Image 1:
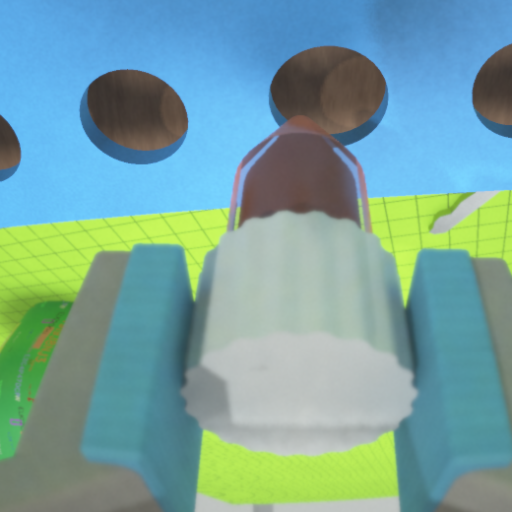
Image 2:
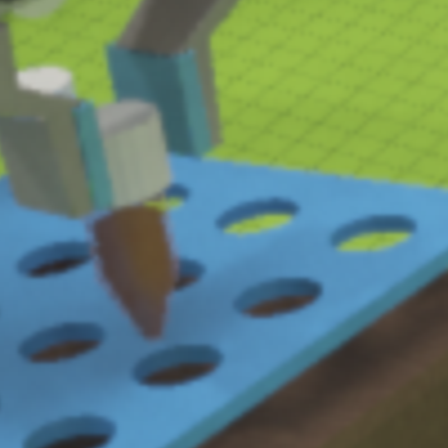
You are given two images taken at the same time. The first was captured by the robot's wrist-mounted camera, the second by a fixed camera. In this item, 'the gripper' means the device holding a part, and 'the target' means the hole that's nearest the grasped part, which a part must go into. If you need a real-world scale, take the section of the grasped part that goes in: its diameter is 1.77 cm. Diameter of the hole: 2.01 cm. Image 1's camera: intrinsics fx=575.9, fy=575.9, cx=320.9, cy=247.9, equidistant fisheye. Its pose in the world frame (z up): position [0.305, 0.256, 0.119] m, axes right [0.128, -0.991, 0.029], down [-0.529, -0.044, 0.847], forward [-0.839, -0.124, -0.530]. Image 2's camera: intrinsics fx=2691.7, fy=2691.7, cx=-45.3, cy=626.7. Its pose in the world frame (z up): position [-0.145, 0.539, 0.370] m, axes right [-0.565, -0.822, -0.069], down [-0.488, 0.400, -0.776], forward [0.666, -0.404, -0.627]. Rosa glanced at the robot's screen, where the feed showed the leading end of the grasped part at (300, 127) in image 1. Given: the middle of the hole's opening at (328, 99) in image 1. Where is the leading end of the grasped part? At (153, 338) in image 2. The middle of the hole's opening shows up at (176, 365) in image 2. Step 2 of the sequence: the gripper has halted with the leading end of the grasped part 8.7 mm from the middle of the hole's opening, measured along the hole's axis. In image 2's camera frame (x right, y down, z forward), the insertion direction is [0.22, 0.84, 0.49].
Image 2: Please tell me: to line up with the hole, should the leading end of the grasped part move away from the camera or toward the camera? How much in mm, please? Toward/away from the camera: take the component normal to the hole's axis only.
Away, 2.8 mm
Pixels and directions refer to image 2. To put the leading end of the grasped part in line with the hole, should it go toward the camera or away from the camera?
Away
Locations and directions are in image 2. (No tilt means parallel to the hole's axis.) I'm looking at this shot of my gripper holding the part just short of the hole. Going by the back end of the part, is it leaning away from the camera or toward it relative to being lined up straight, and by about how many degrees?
Away from the camera, 2°
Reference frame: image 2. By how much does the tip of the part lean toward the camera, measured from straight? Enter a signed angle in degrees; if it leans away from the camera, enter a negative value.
2°
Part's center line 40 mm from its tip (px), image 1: (299, 332)
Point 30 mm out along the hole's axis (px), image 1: (333, 220)
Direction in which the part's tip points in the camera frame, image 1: [-0.02, -0.68, 0.73]
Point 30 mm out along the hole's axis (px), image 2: (150, 237)
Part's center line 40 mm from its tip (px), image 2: (113, 161)
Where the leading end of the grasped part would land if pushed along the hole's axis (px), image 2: (161, 374)
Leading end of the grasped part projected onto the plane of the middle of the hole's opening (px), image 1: (301, 99)
